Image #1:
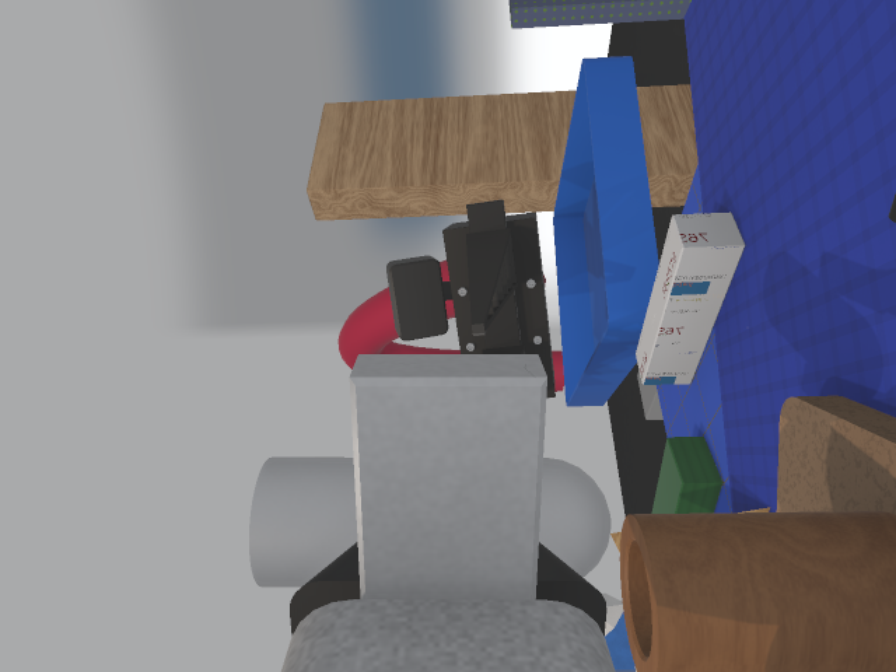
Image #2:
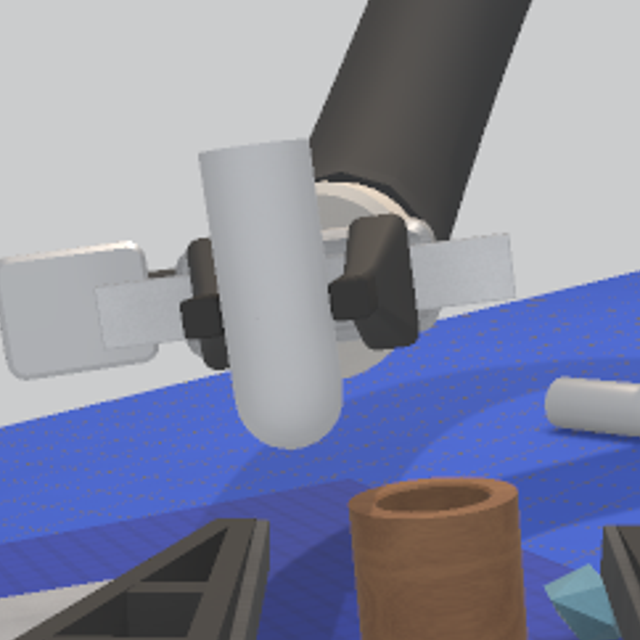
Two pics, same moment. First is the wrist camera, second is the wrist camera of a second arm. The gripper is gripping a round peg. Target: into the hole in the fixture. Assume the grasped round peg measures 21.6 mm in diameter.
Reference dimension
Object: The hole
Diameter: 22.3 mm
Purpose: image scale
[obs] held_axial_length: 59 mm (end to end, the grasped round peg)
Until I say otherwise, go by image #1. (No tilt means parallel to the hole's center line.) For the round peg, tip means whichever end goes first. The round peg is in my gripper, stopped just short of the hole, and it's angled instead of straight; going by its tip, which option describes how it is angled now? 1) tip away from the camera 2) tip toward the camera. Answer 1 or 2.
1
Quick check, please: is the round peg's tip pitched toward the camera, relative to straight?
No
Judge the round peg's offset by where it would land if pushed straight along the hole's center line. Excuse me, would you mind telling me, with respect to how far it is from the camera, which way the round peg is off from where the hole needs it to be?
Too near the camera
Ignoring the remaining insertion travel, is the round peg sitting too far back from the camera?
No.
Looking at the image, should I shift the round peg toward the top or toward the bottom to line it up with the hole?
Shift it toward the bottom of the image.
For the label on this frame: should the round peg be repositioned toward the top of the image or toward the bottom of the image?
Bottom
